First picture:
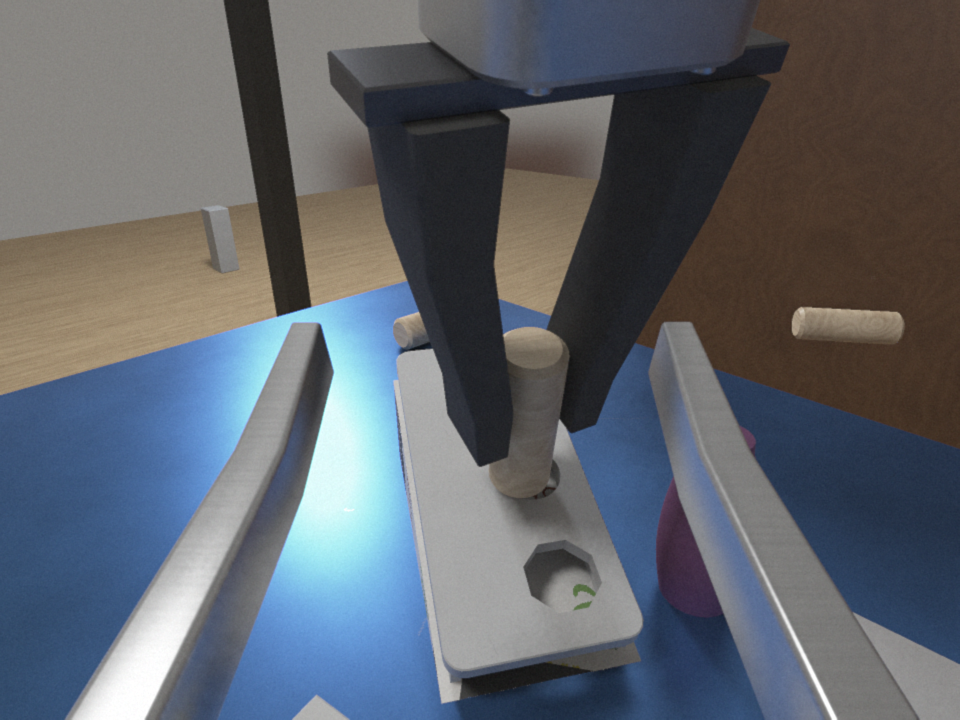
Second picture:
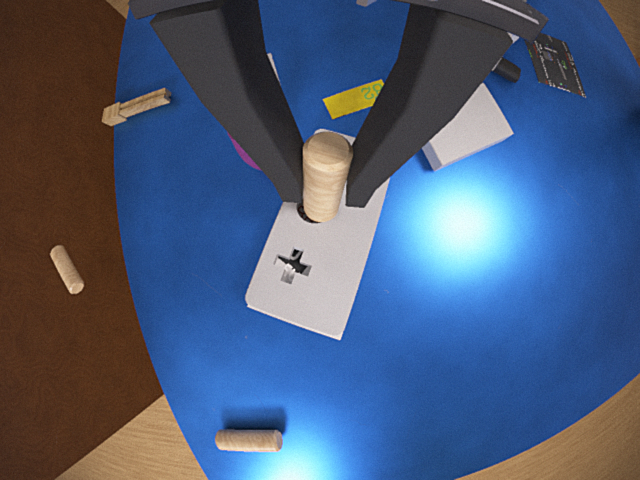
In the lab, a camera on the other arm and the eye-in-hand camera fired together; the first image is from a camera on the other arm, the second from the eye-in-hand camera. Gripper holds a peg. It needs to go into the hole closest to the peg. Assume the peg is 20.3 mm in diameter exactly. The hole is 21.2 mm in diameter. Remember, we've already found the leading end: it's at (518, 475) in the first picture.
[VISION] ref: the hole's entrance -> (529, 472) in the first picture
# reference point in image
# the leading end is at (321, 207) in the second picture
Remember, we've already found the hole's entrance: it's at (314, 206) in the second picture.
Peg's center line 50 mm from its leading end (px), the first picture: (529, 369)

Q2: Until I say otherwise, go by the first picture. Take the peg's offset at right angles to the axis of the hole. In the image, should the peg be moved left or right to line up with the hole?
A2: Right

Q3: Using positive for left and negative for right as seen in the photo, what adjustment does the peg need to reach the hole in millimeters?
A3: -3 mm
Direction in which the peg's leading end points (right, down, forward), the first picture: [-0.01, 0.71, 0.70]

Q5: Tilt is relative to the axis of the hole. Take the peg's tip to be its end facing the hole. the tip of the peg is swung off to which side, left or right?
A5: right

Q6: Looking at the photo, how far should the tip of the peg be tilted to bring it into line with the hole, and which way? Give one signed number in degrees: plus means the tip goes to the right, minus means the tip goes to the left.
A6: -2°
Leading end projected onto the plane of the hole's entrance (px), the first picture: (518, 476)
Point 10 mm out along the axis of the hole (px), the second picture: (314, 199)

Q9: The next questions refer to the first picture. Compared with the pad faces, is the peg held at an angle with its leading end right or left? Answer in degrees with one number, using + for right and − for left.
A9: 3
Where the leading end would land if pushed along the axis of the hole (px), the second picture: (321, 207)

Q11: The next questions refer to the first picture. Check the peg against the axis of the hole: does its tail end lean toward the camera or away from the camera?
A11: Toward

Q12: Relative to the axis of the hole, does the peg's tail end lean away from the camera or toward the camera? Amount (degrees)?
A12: Toward, 2 degrees

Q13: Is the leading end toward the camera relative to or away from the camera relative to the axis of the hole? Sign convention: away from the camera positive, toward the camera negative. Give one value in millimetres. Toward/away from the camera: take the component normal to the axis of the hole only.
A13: -2
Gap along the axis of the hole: 1 mm
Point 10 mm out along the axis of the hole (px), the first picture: (532, 454)
